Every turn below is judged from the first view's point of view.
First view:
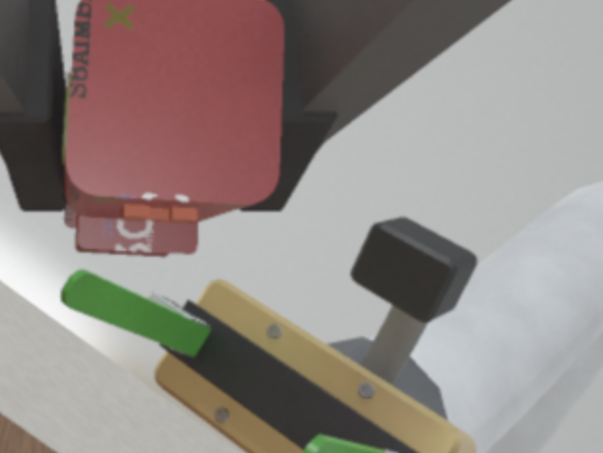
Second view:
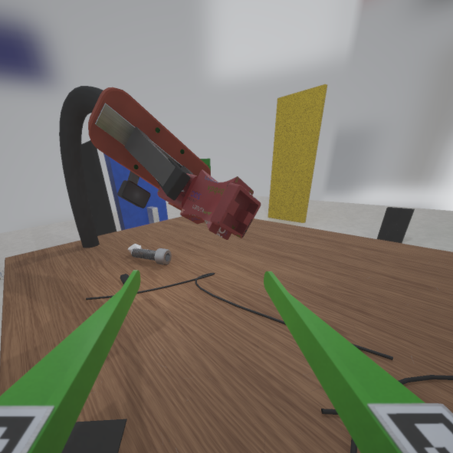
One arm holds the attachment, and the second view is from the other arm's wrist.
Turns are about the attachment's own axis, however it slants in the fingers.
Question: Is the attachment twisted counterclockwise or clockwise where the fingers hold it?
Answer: clockwise
